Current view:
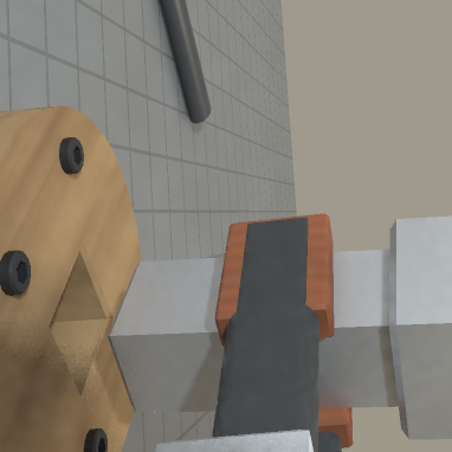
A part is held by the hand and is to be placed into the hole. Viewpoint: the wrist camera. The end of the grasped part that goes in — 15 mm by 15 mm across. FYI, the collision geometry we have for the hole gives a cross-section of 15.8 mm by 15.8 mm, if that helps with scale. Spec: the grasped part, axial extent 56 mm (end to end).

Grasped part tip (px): [132, 335]
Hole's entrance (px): [84, 321]
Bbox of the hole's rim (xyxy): [52, 247, 111, 398]
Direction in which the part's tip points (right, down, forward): [-0.99, 0.07, 0.13]
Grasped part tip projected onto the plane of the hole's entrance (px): [71, 339]
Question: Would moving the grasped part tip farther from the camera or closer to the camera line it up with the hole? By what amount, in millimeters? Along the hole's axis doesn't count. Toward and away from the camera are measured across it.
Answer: Farther, 4.7 mm
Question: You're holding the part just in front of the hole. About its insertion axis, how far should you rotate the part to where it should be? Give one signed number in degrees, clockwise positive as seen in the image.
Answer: -3.4°
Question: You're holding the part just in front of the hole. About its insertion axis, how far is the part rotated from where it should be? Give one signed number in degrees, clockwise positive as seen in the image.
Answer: +3.4°
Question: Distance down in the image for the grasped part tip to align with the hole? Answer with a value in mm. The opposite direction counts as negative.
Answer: -2.5
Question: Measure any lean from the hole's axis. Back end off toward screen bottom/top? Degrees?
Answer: Toward screen bottom, 1.5°
